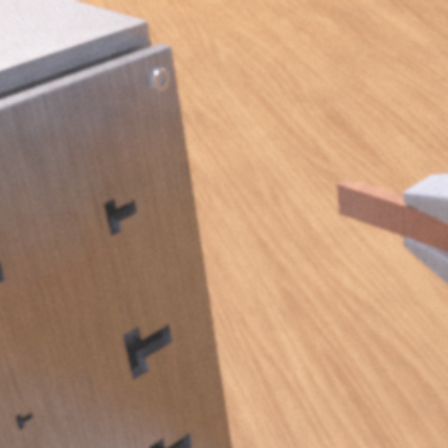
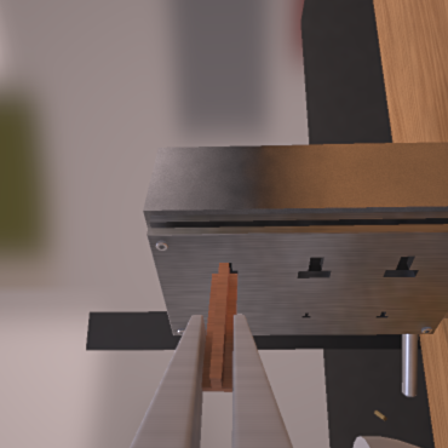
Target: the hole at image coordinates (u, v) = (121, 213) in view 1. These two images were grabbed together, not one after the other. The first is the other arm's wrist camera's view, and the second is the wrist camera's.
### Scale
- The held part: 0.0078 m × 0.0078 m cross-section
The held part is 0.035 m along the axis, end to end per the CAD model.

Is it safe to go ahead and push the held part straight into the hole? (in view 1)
Not yet. Move the held part 24.3 mm down in the image and 33.5 mm towards the camera. Then slide it straight in.
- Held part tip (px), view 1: (348, 192)
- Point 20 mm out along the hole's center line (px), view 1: (178, 239)
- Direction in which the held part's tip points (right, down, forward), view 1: [-0.75, -0.38, 0.54]
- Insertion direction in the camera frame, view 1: [-0.75, -0.40, 0.52]
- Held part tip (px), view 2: (224, 270)
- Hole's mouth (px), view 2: (228, 268)
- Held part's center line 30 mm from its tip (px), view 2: (217, 364)
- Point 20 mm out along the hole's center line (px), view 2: (227, 308)
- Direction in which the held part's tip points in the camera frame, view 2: [0.04, -0.72, 0.70]
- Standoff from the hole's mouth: 33.5 mm
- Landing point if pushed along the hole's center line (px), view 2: (226, 197)
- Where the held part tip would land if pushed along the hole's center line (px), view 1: (250, 156)
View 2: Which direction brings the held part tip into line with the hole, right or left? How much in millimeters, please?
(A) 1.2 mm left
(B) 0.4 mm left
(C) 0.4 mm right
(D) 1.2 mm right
D
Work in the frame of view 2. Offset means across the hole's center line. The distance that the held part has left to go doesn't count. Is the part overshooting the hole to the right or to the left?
left
